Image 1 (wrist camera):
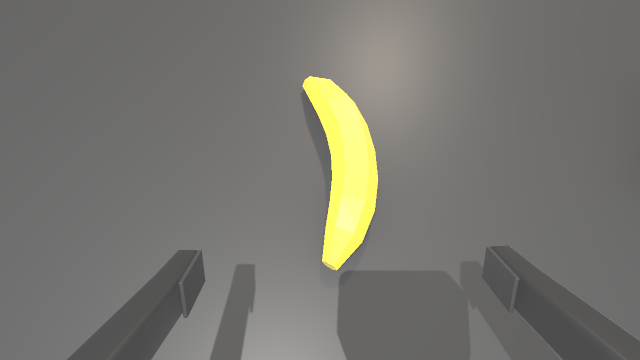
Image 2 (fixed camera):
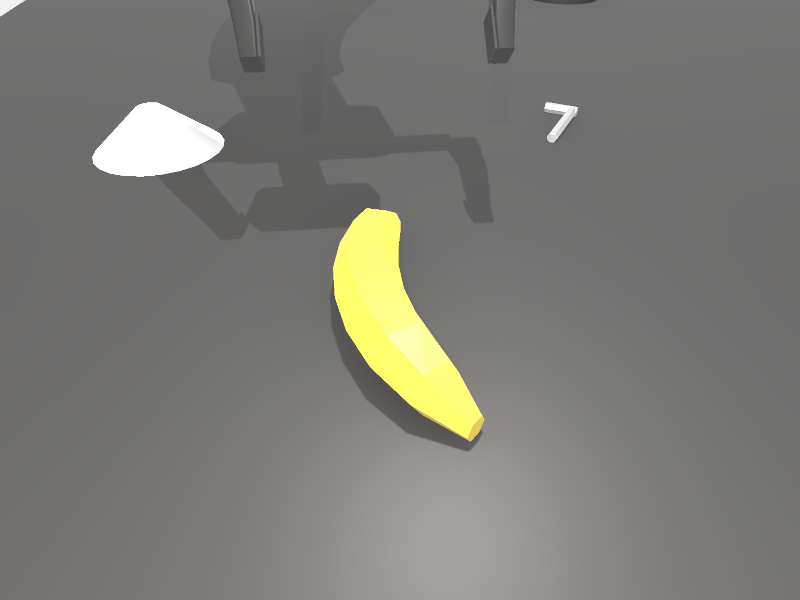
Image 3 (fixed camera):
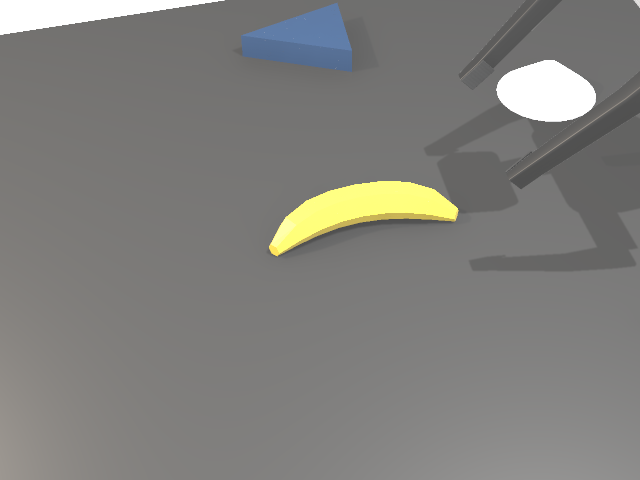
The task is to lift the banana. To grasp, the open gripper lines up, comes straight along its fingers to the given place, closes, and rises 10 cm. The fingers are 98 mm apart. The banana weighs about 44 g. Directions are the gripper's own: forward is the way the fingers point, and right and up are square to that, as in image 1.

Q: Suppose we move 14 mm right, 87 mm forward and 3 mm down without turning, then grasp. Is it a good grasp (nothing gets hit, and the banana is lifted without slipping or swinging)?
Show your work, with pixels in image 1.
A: Open fingertips: (270, 190) and (440, 188)
Their height above the table: 9 mm
Way in: clear.
The fingers overlap it by 22 mm from their tips.
Width at the pads: 26 mm
Once gripped, the pads press on it about 5° from head-on.
Weight: about 44 g
Center of mass: (344, 154)
The pads can hold that.
Answer: Yes.

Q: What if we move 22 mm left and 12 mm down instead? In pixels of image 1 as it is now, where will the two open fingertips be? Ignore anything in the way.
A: (146, 295) and (419, 291)

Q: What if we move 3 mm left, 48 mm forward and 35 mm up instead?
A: (220, 138) and (441, 136)

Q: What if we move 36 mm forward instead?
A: (226, 222) and (448, 219)

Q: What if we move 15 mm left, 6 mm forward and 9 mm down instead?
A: (168, 280) and (432, 276)
